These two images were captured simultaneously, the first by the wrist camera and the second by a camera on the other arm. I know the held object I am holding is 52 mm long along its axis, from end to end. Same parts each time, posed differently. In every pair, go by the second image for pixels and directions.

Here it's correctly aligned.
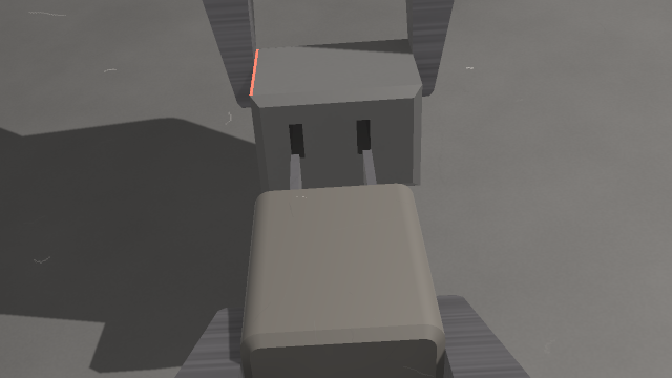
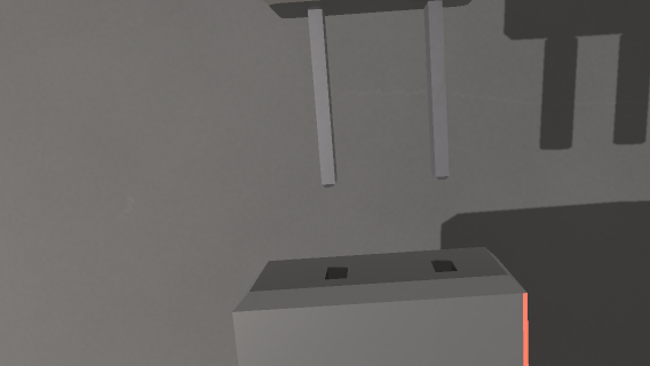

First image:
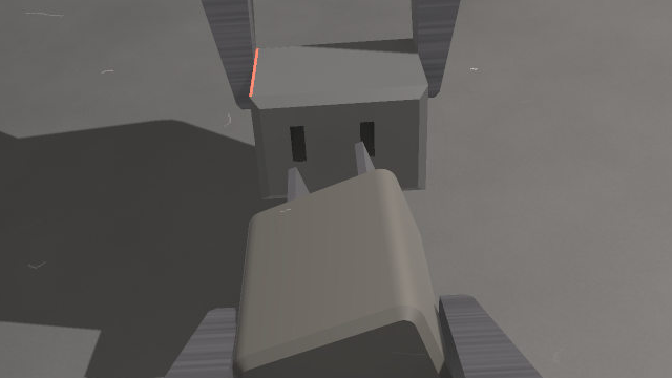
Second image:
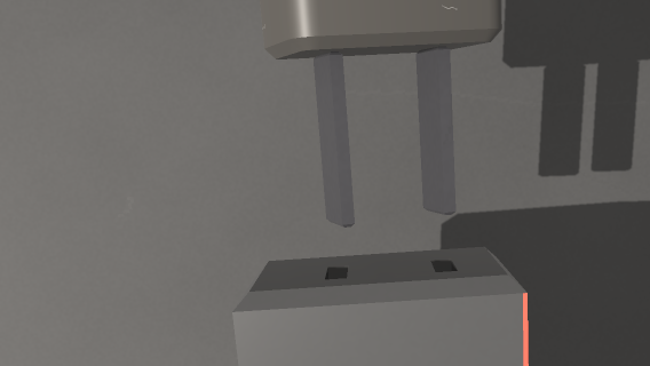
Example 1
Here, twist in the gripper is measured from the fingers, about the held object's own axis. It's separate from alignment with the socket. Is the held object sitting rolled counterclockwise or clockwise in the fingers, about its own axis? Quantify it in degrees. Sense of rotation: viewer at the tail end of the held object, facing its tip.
20° counterclockwise
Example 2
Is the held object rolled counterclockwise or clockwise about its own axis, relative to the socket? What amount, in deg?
20° counterclockwise
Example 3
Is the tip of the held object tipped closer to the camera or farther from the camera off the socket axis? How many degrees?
0°
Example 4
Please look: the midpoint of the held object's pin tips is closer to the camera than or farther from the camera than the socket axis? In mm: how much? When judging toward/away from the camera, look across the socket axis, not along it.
2 mm farther
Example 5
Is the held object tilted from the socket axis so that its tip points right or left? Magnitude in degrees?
0°
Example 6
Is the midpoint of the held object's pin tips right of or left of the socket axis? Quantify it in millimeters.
0 mm
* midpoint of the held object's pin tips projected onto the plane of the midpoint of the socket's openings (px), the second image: [393, 265]

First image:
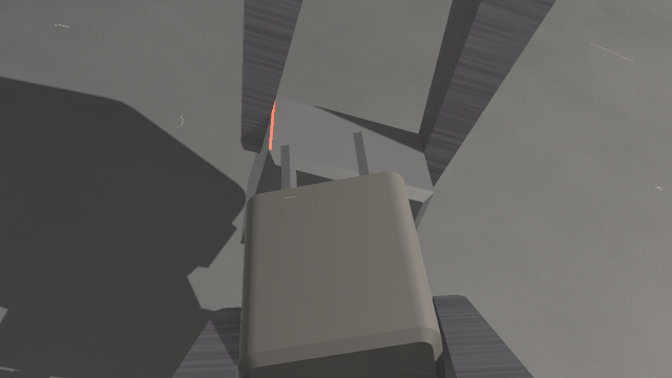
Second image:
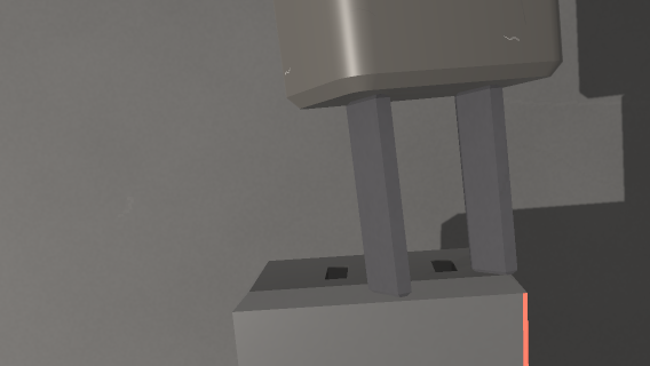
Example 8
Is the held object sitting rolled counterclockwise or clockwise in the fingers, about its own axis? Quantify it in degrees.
7° counterclockwise
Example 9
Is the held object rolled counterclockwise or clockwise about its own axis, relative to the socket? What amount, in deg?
27° counterclockwise
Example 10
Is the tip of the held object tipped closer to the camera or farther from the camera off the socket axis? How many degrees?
4° closer
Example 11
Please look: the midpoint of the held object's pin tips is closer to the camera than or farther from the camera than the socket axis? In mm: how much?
12 mm closer
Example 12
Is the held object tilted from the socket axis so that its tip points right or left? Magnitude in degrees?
3° right
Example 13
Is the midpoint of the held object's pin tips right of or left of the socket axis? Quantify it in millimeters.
6 mm right
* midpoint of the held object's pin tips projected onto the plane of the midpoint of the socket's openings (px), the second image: [443, 289]

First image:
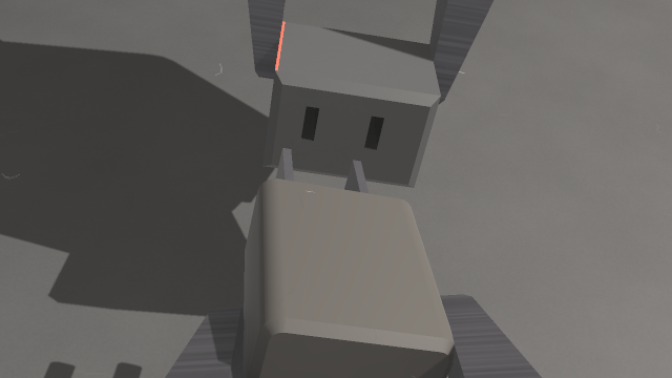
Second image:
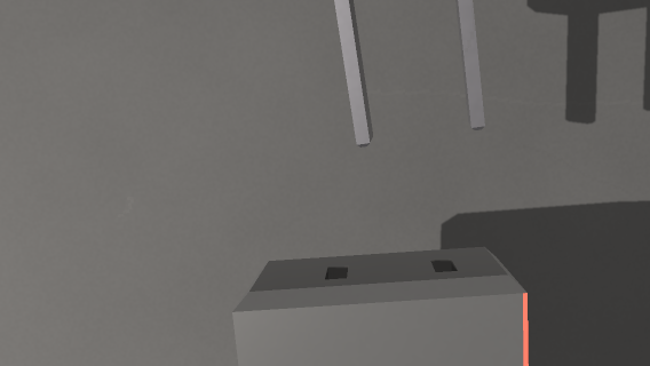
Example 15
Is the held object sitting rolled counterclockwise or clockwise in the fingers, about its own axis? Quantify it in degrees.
17° clockwise
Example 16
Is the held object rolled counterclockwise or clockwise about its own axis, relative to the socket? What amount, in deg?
4° clockwise
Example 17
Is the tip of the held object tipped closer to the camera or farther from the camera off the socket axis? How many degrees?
5° farther
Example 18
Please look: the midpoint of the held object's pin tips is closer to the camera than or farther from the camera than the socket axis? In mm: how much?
0 mm
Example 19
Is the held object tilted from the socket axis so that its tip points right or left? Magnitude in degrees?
5° right
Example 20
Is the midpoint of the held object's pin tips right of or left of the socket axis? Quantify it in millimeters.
4 mm right
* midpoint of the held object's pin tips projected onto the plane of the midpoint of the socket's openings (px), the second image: [427, 266]
